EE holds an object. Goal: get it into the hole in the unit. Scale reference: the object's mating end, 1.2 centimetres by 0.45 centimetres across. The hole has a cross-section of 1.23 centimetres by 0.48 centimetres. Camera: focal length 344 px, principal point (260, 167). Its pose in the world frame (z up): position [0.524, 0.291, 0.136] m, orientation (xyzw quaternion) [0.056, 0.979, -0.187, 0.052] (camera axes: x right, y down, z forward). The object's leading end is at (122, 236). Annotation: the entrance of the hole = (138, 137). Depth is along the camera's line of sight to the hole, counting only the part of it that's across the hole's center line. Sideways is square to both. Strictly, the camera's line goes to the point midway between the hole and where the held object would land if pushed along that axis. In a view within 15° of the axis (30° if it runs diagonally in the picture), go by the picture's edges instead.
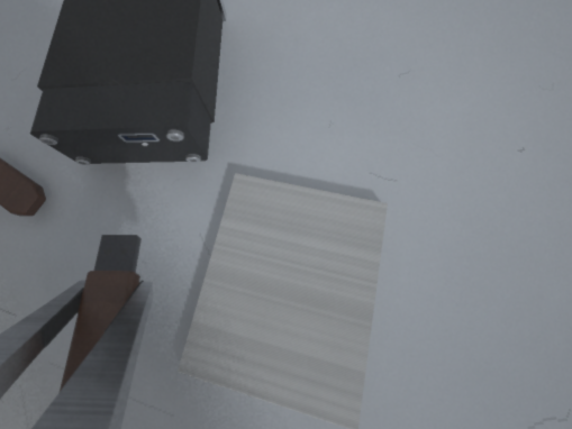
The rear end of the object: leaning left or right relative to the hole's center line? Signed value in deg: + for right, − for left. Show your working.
Tip at (122, 236)
20 mm back along its center line: (109, 299)
If it were straight, that would be at (111, 299)
The difference has a component of 1.9 px left
At about 3.44 px/mm, that's 1.9 / 3.44 = 0.6 mm
Its rear end leans asin(0.6 / 20) = 2° that way, so its tip points right
=> -2
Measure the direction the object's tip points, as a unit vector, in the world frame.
[-0.09, -0.99, -0.10]
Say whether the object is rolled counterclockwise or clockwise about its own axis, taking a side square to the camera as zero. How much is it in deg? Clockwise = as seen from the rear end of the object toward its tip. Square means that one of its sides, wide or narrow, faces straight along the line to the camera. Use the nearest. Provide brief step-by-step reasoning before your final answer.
Across its tip, its midline runs from (104, 236) to (139, 236)
Square to the camera, that would run from (102, 234) to (140, 238)
So it's rolled about 23° counterclockwise
=> 23 deg counterclockwise
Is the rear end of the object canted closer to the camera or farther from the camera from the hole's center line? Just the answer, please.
Closer
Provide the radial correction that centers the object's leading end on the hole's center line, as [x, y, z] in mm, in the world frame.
[0.0, 0.0, 0.0]
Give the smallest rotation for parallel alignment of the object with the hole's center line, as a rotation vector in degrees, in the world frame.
[-6, 1, -1]
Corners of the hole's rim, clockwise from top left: (120, 135), (151, 134), (157, 140), (126, 141)
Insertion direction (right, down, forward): [0.03, -0.93, 0.36]
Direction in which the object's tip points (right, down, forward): [0.01, -0.89, 0.46]
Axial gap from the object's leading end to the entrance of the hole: 36.8 mm
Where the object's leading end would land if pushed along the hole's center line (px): (138, 137)
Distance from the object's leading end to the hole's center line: 0.0 mm
